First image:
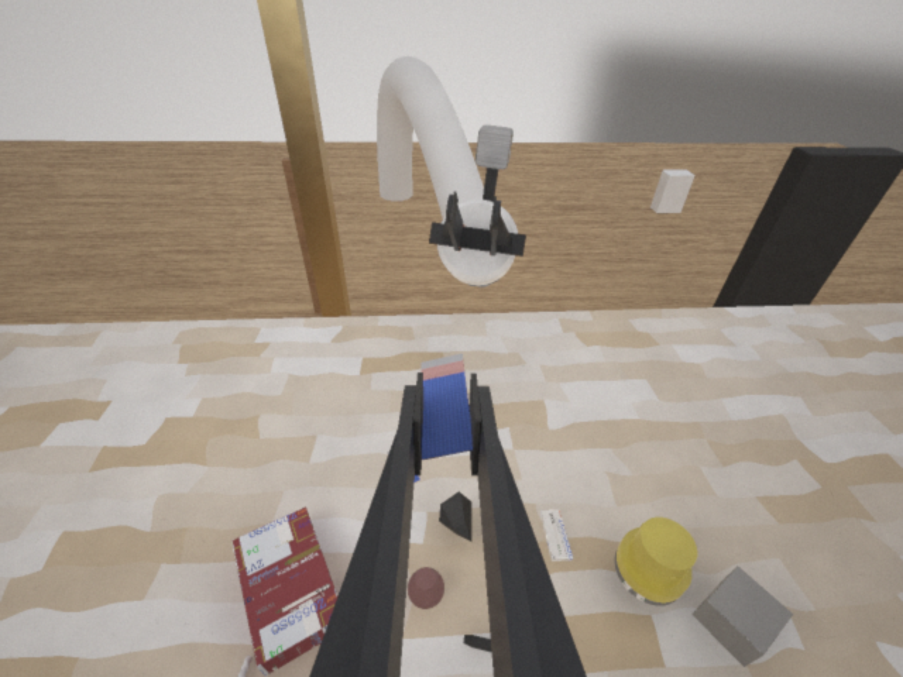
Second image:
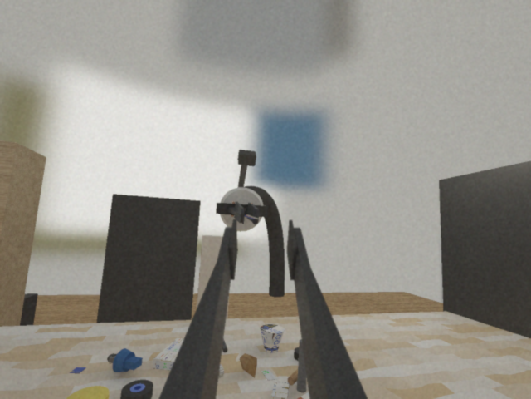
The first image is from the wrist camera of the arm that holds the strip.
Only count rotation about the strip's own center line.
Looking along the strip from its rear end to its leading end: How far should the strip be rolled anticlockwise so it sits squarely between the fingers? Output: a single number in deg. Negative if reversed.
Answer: -15

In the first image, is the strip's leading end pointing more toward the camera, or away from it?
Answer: Away
